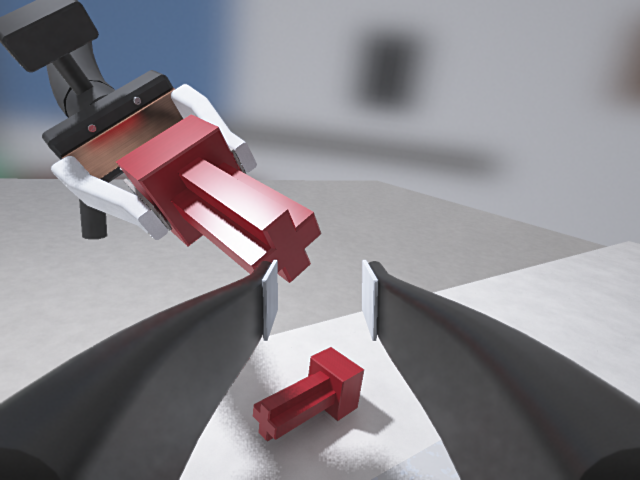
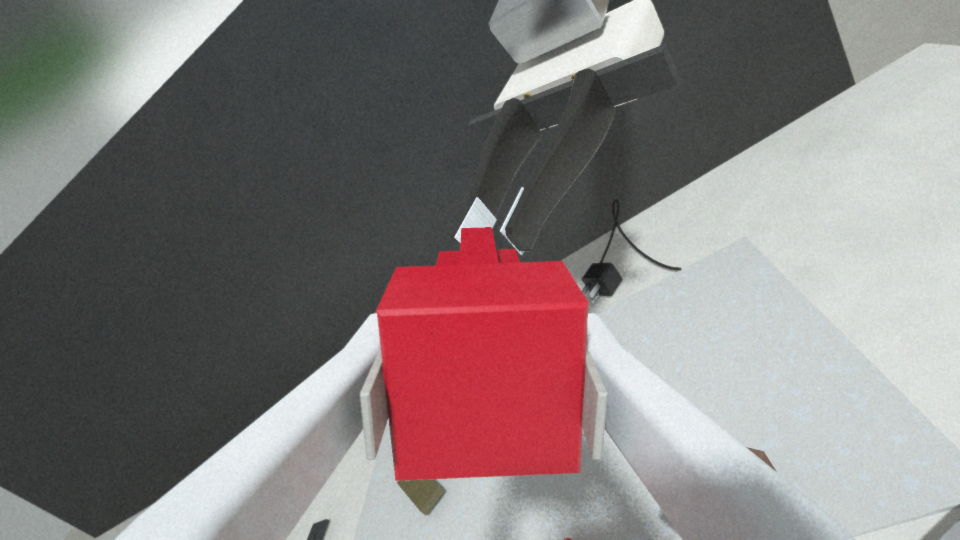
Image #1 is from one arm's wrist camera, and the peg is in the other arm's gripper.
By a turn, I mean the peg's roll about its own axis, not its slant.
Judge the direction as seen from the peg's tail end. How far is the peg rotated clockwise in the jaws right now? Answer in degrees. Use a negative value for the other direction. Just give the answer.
-1.6
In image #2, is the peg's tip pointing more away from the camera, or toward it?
away
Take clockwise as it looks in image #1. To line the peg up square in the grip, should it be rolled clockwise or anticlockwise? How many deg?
1.6° anticlockwise
